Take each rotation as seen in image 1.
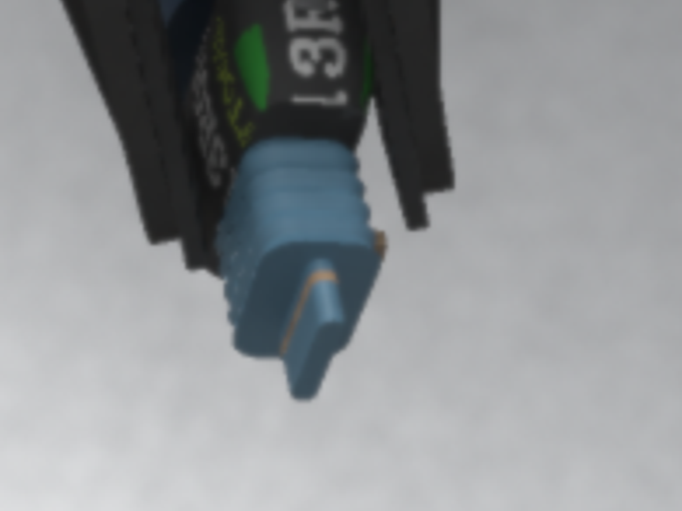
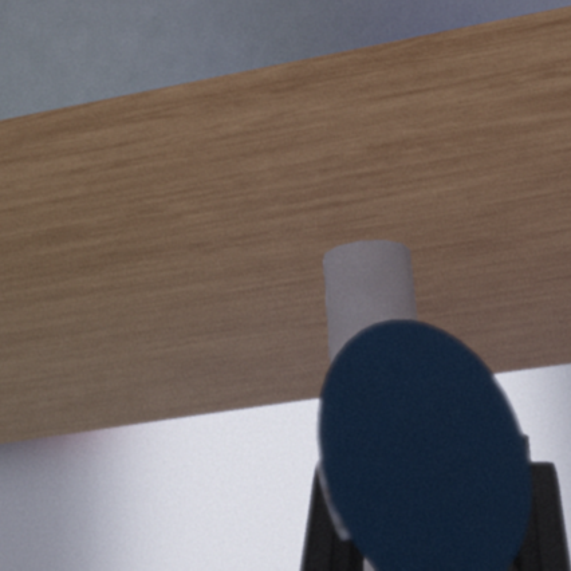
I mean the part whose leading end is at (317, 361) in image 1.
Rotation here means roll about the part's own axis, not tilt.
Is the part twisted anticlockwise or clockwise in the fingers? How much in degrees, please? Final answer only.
21.3° clockwise
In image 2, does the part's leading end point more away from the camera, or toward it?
away
